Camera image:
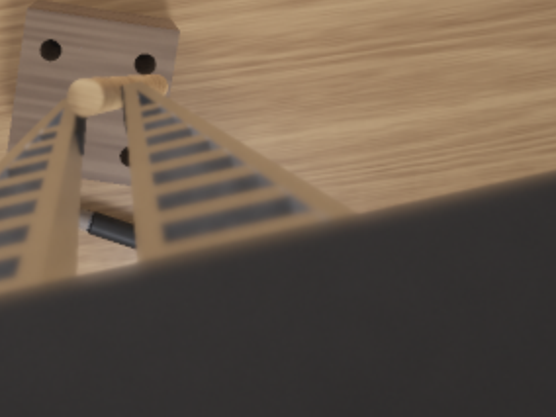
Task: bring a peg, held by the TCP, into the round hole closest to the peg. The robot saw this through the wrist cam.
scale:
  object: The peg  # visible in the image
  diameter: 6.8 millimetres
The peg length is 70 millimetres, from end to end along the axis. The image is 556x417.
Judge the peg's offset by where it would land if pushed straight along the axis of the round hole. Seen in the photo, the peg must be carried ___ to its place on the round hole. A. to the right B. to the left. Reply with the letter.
B

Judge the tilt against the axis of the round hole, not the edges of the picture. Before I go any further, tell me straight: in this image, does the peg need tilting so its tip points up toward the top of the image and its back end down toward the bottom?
Yes

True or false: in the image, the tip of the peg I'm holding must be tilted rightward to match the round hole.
False

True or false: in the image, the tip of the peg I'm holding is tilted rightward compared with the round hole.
True

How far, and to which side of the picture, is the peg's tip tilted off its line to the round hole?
14.3° to the right
